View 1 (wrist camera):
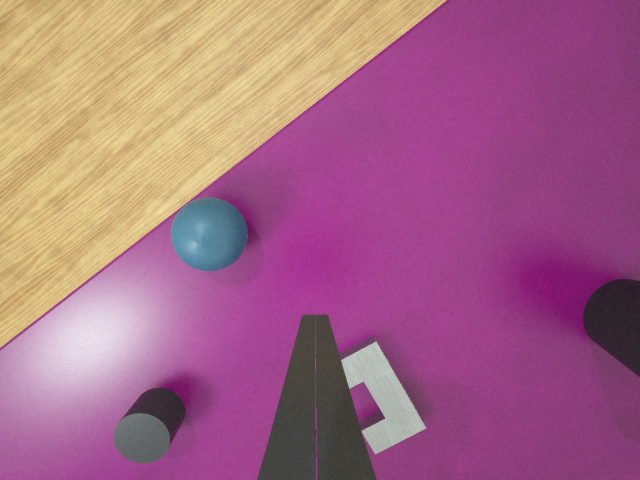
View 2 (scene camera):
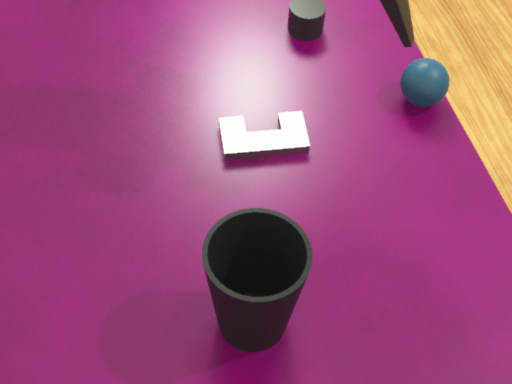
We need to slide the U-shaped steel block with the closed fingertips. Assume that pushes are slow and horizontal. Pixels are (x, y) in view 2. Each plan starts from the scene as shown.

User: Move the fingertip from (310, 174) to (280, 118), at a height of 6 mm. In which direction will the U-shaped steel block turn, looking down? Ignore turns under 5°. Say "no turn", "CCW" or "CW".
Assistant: CCW

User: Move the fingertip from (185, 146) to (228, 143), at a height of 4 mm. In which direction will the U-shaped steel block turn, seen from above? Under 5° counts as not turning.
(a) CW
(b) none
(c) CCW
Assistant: b

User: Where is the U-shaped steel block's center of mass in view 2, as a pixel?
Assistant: (264, 138)

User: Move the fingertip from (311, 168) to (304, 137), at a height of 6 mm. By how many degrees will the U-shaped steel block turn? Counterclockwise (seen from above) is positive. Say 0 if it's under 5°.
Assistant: 21

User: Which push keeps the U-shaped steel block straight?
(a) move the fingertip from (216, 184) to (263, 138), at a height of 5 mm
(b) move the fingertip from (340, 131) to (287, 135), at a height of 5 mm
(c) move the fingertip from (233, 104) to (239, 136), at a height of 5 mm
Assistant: (b)

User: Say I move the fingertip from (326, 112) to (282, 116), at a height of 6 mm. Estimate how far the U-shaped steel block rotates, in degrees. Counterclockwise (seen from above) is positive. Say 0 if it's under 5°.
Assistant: 16

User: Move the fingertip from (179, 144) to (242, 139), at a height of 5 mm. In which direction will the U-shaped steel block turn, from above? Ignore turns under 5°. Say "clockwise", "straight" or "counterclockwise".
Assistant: straight

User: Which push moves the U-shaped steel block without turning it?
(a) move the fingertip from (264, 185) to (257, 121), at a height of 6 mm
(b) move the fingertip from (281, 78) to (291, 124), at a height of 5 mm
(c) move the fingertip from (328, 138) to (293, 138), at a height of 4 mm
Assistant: (c)

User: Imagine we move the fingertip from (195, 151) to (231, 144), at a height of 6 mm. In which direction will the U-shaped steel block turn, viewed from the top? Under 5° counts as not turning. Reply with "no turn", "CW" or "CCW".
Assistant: no turn

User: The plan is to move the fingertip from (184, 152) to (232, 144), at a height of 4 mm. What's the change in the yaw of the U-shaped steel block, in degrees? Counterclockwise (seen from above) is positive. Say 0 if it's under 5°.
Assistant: 0

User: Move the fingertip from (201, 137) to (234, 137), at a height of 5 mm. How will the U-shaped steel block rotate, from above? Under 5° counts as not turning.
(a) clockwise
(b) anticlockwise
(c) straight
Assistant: c
